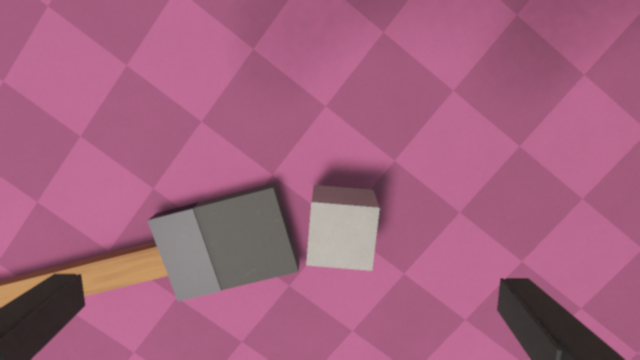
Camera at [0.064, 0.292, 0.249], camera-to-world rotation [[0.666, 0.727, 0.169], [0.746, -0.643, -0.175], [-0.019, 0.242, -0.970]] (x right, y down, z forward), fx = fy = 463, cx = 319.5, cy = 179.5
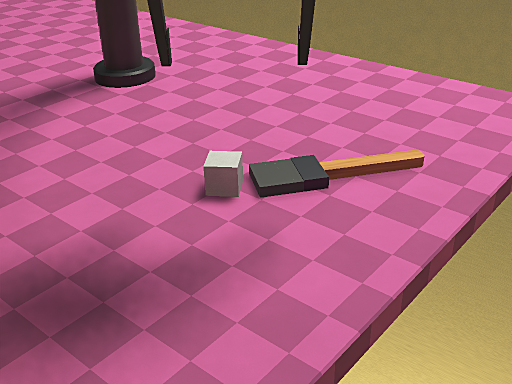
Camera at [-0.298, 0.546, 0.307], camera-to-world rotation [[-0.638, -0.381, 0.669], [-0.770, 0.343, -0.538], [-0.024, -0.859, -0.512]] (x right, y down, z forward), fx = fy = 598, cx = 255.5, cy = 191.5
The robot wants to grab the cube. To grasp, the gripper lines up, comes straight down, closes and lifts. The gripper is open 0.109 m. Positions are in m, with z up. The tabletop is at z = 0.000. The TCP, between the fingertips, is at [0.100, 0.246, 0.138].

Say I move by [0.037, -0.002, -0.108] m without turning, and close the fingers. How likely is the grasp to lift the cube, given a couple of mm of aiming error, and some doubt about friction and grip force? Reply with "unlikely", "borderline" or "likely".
likely

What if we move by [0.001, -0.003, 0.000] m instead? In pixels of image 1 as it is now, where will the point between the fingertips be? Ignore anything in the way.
[282, 300]

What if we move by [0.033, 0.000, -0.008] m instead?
[368, 355]
